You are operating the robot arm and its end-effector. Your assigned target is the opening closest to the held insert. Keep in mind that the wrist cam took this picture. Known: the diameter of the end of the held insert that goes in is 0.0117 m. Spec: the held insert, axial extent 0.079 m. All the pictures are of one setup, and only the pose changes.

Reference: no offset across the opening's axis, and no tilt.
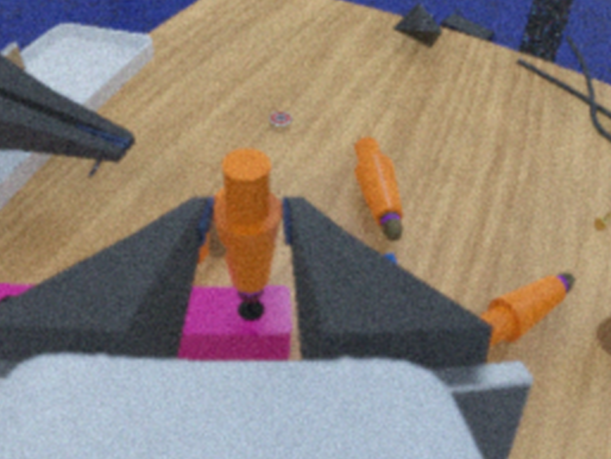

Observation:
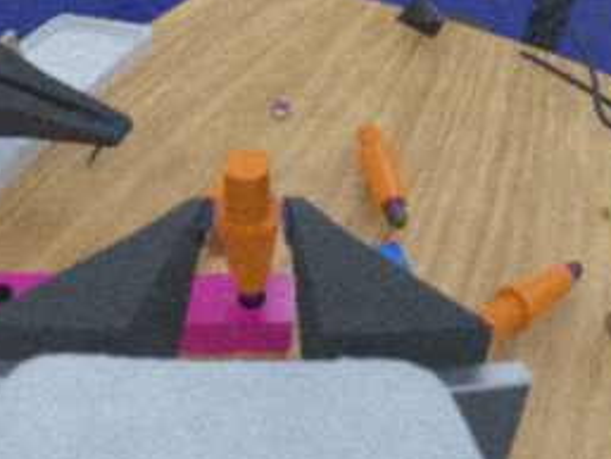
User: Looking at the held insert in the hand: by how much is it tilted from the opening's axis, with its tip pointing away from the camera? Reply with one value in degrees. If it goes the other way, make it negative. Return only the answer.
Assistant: 0
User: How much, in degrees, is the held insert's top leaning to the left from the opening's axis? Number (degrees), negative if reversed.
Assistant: 0
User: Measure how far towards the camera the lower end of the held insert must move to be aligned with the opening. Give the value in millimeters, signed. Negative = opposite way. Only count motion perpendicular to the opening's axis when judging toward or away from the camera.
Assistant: -0.2
